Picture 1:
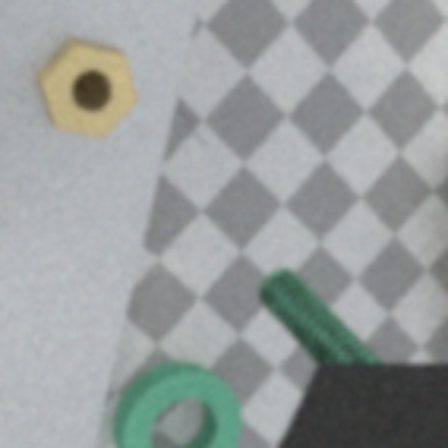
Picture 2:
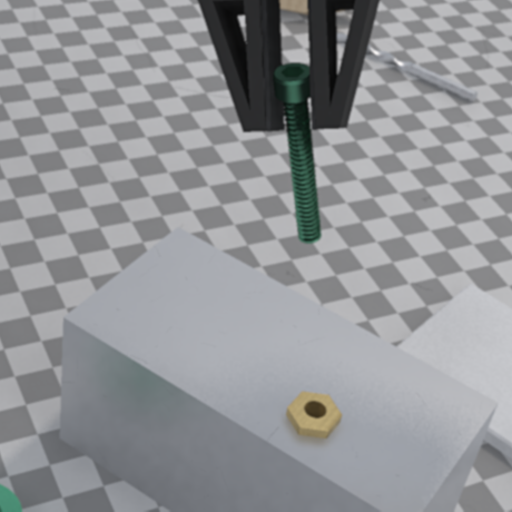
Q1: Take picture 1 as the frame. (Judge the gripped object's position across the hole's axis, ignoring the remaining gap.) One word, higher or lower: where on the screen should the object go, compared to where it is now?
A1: higher
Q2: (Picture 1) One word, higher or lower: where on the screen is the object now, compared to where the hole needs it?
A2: lower
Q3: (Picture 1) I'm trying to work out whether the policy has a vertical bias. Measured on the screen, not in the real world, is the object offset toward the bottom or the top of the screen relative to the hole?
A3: Bottom
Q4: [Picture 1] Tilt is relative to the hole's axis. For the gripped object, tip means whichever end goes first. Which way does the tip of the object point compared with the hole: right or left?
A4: Left
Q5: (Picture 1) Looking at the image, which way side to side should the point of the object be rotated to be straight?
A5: Right
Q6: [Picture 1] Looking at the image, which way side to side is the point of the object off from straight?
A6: Left
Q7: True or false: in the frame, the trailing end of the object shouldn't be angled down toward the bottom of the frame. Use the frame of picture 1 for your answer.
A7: True
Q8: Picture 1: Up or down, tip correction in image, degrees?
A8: Down 13.7°
